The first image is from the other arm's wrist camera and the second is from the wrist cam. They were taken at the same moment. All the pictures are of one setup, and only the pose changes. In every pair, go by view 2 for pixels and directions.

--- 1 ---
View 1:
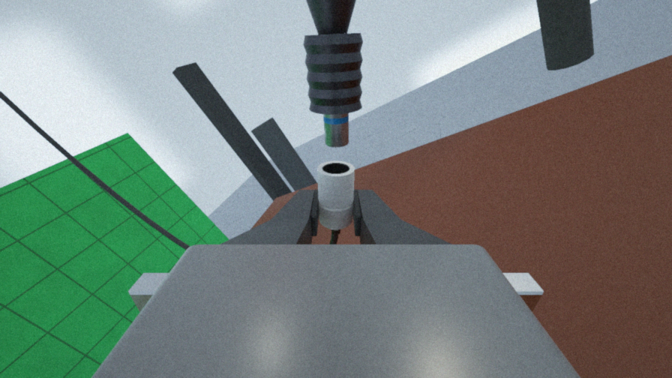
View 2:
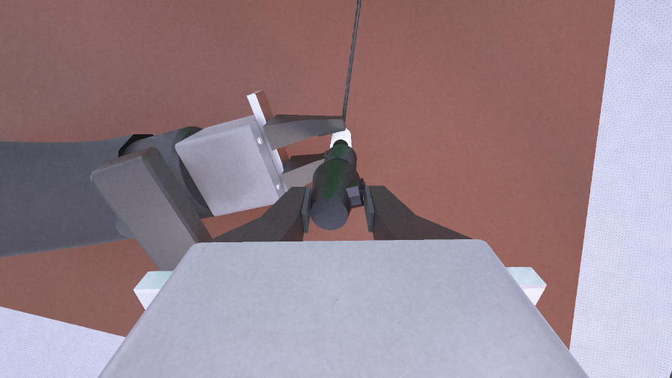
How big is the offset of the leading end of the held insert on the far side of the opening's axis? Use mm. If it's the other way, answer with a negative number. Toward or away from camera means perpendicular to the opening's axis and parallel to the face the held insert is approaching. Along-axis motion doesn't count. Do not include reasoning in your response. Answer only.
-0.2
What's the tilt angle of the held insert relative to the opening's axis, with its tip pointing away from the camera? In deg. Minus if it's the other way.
1
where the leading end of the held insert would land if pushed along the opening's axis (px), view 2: (343, 147)
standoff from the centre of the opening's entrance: 9.1 mm

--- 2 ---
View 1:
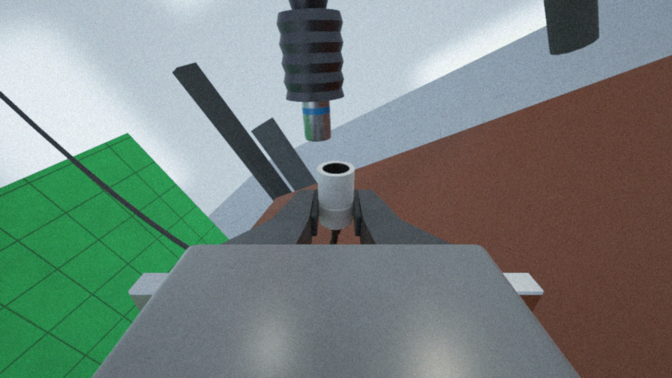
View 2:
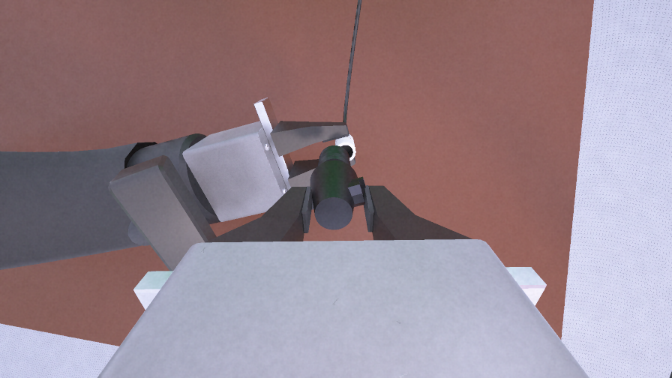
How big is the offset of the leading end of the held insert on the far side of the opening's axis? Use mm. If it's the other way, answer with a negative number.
-4.4
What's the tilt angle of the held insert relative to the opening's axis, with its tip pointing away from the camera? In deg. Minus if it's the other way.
2
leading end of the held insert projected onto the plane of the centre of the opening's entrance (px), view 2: (334, 146)
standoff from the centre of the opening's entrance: 13.5 mm

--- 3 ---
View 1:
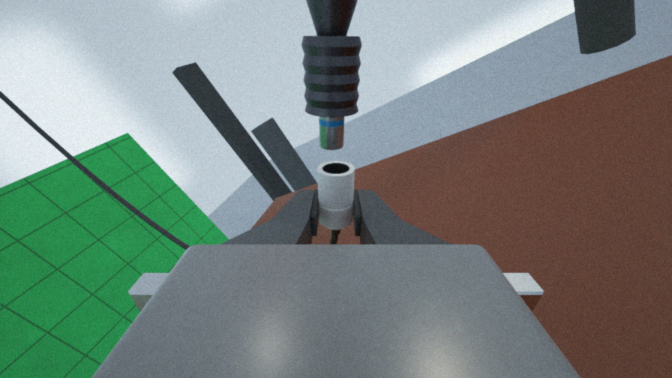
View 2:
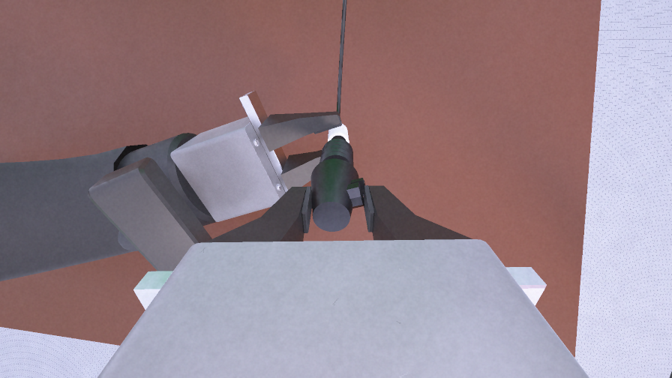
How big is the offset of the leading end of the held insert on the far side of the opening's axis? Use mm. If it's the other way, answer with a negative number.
-1.6
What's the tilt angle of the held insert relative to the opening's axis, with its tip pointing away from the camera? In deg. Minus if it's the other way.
-1
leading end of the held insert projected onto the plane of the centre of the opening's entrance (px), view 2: (338, 140)
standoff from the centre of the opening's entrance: 8.5 mm
